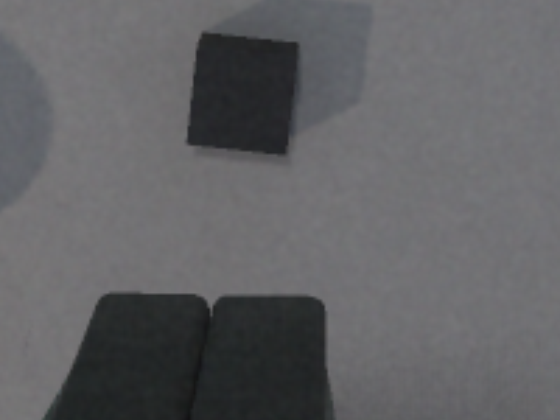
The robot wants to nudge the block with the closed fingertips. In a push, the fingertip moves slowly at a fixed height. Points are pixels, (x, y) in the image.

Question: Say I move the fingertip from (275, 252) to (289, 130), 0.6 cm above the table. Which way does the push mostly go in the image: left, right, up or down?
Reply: up

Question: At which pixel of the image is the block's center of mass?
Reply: (243, 92)

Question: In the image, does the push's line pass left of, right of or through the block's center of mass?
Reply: Right of it

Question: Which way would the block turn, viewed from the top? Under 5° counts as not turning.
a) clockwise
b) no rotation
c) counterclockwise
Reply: c
